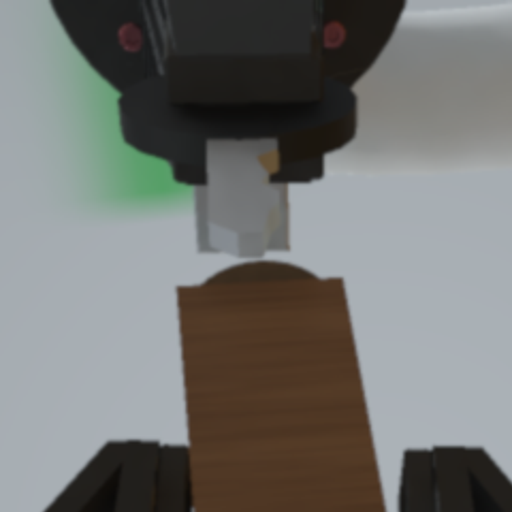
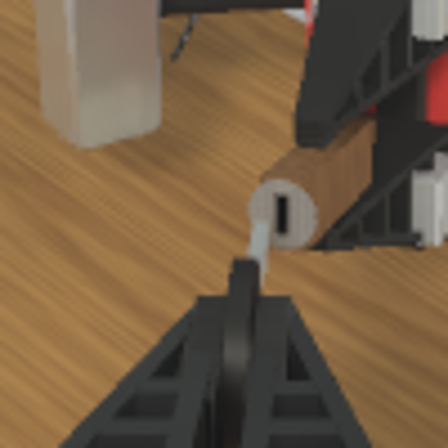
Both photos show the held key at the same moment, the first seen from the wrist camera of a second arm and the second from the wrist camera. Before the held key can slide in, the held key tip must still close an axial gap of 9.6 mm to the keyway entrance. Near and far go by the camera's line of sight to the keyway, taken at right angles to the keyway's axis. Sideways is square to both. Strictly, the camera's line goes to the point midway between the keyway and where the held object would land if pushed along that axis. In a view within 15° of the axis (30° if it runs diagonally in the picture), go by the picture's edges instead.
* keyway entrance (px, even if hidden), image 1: [261, 320]
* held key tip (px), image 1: [250, 245]
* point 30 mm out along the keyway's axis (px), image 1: [233, 107]
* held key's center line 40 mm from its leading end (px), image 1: [239, 114]
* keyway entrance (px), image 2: [282, 214]
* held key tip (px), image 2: [261, 233]
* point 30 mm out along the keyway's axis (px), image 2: [212, 281]
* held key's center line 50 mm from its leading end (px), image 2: [237, 392]
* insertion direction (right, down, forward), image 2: [0.32, -0.20, 0.93]
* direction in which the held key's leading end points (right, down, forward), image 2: [-0.01, -0.26, 0.97]
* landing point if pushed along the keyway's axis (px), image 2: [282, 214]
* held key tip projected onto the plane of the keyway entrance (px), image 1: [260, 319]
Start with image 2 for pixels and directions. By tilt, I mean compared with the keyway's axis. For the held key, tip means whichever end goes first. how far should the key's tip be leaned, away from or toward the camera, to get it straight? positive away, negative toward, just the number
-12°
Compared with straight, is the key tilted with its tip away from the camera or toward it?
It's tilted with its tip away from the camera.
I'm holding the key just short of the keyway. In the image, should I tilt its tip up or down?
Down
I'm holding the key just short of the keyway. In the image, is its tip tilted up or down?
Up
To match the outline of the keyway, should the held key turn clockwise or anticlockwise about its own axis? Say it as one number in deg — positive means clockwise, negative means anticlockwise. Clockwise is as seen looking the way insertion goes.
0
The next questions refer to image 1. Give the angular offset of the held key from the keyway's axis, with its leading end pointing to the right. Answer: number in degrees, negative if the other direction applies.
-1
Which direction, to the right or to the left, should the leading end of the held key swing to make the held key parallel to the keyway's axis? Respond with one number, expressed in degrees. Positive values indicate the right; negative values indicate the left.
1
